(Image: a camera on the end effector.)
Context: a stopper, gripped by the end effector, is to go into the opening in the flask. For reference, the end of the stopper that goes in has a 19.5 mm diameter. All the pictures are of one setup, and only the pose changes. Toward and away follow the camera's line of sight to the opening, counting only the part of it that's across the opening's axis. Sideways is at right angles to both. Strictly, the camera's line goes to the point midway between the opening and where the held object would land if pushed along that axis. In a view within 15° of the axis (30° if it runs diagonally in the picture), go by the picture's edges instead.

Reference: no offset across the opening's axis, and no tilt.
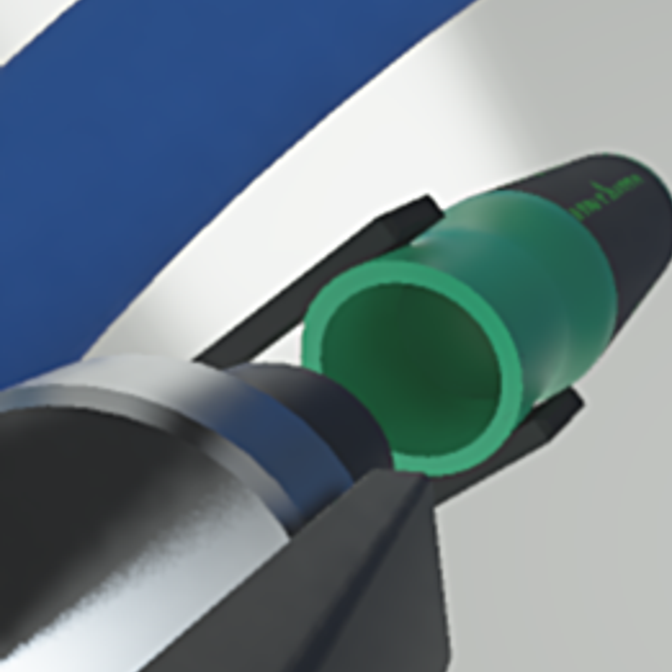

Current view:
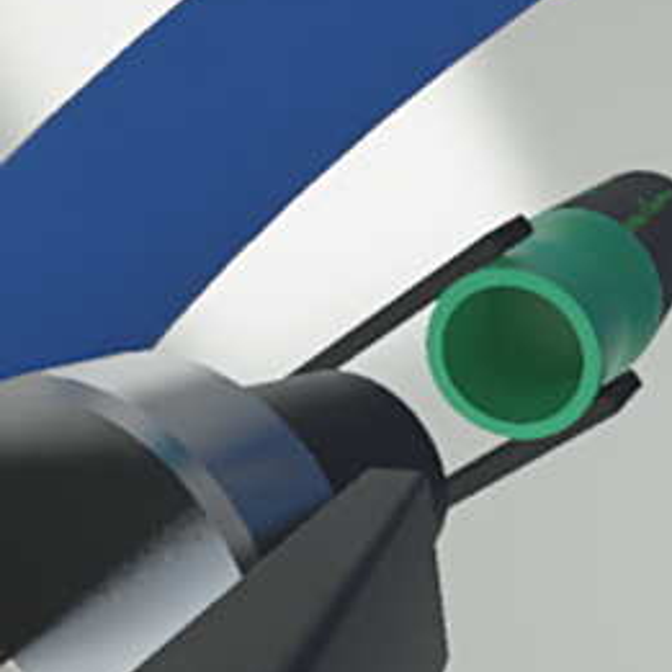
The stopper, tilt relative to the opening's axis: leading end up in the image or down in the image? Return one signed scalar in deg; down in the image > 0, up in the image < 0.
2

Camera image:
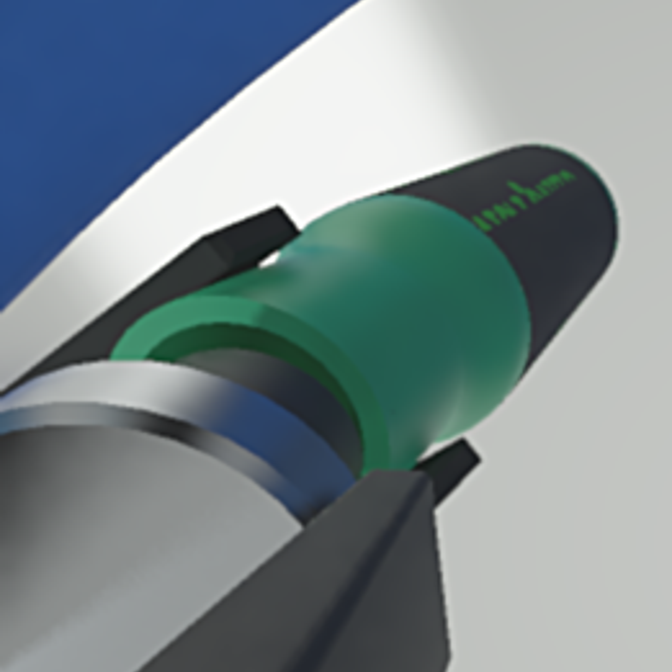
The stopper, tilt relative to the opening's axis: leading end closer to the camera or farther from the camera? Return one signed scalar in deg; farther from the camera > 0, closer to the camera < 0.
4

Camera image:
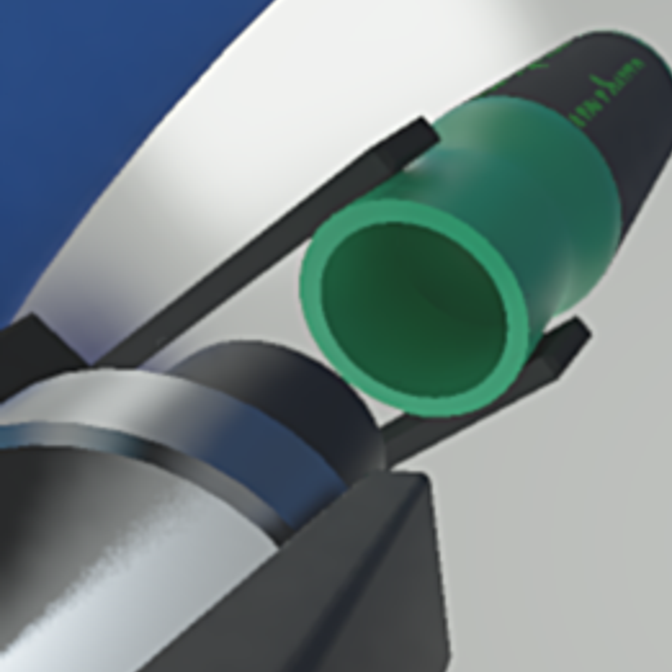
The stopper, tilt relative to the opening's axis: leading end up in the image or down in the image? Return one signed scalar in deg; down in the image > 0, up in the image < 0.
-1

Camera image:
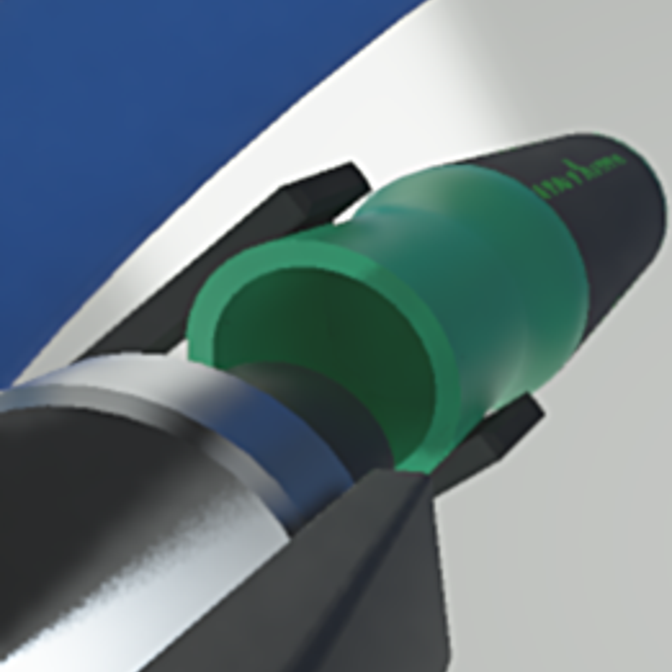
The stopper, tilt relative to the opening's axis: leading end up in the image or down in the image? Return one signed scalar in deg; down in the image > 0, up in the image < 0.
0

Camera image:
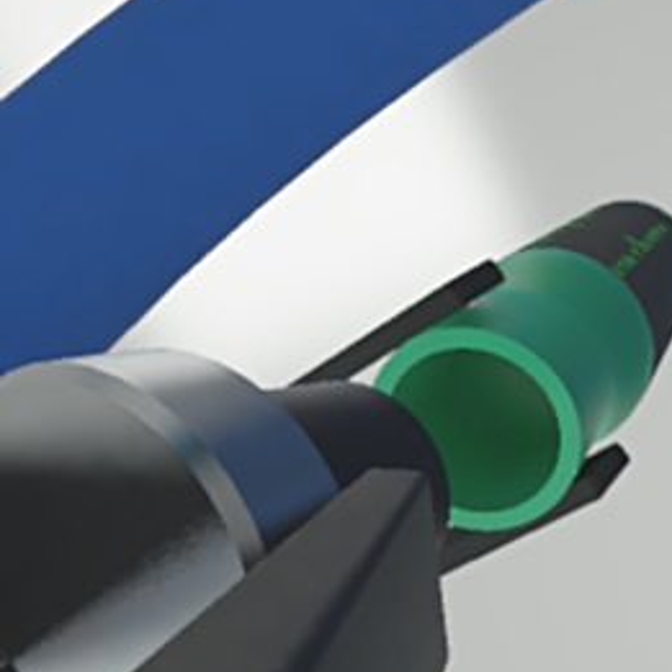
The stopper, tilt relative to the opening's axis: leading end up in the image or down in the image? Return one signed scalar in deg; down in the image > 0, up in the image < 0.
5
